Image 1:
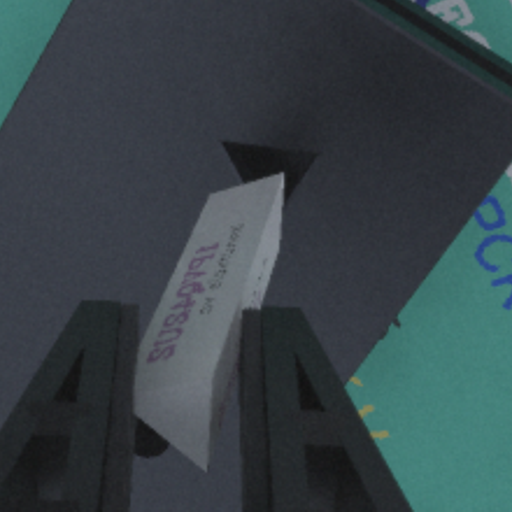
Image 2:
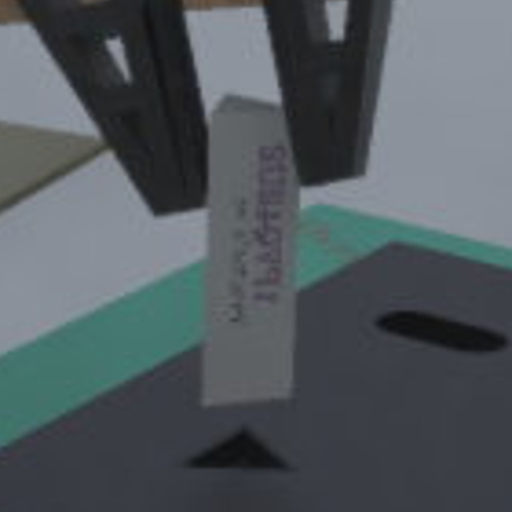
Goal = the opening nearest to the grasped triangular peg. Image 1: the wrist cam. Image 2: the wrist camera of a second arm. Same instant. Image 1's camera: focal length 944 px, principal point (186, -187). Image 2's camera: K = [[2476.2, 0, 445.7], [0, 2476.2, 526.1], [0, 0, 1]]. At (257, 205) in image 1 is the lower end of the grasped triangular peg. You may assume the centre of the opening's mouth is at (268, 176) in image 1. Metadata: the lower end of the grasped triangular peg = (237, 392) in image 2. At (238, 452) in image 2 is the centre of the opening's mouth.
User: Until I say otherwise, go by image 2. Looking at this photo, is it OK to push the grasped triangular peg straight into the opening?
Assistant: No. Swing the grasped triangular peg's back end 4° closer to the camera, pivoting on its tip. Roll it 26° clockwise, as seen from its back end. Then slide it straight in.

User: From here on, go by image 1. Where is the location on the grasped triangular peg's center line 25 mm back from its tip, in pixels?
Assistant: (190, 382)

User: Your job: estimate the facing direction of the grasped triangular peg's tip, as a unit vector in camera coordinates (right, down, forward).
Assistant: [0.30, -0.21, 0.93]

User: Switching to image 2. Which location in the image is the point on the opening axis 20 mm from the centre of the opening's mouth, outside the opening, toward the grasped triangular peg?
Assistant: (237, 263)

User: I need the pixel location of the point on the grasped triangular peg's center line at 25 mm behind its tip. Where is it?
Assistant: (245, 142)

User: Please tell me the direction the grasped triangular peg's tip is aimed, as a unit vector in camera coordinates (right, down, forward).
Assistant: [-0.06, 0.92, 0.38]

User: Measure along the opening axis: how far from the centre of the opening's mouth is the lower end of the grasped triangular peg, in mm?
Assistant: 7 mm

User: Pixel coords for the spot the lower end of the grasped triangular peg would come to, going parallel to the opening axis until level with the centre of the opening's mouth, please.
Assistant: (237, 453)

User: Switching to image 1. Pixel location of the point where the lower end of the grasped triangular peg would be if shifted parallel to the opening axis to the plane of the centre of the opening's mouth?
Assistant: (269, 175)
